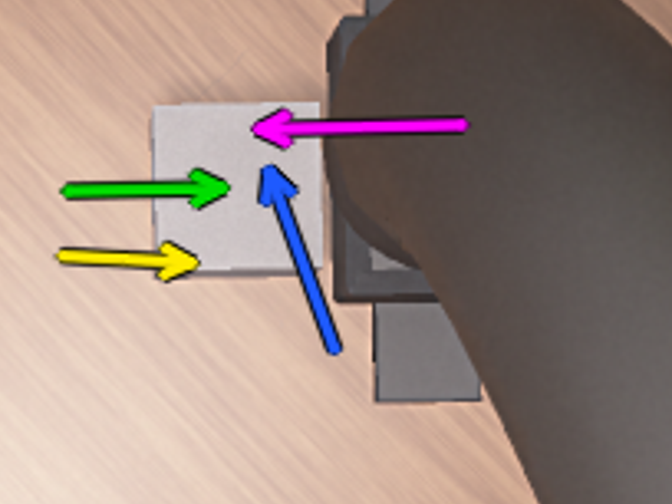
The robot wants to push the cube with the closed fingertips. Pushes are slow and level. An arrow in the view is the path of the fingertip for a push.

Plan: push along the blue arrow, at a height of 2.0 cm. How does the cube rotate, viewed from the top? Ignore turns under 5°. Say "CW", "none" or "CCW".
CCW
